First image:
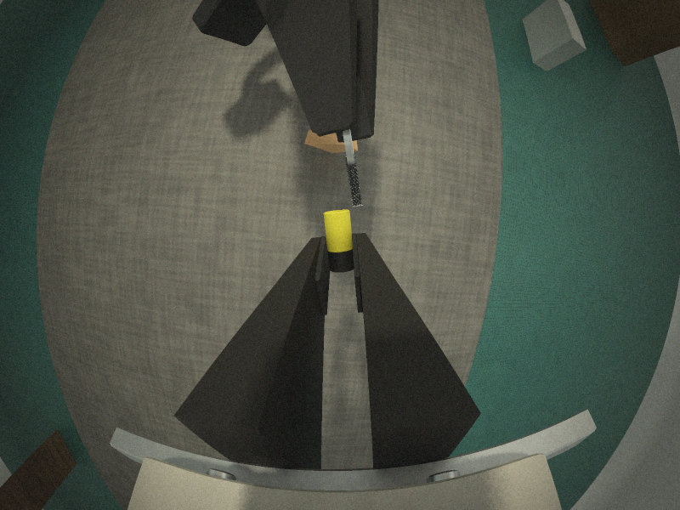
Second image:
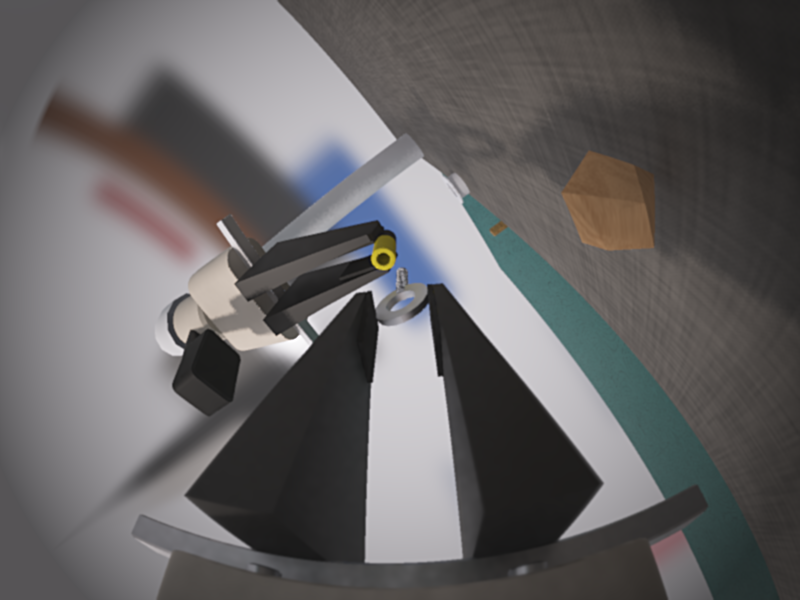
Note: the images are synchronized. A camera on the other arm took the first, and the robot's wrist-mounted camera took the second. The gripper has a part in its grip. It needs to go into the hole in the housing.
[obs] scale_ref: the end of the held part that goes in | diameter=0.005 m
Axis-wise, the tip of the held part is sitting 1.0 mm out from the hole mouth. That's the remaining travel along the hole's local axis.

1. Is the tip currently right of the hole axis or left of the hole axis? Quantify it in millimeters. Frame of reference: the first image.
Right, 8.8 mm
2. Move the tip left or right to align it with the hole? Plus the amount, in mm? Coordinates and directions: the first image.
Left, 8.8 mm
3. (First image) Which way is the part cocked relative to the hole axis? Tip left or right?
Right
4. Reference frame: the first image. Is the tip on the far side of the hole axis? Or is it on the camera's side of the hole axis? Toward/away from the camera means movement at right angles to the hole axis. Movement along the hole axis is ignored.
Far side
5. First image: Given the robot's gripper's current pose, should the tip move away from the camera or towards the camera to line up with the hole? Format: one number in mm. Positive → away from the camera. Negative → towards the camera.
-4.3
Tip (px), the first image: (357, 205)
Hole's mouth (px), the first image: (336, 211)
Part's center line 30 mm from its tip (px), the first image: (346, 135)
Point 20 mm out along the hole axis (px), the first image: (331, 161)
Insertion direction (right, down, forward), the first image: [0.10, 0.96, 0.24]
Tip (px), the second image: (402, 272)
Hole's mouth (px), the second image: (383, 259)
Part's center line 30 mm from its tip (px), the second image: (402, 307)
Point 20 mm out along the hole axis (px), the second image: (381, 281)
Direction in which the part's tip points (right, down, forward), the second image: [0.01, -0.48, 0.88]
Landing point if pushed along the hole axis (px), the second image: (402, 271)
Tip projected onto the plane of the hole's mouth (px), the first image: (358, 208)
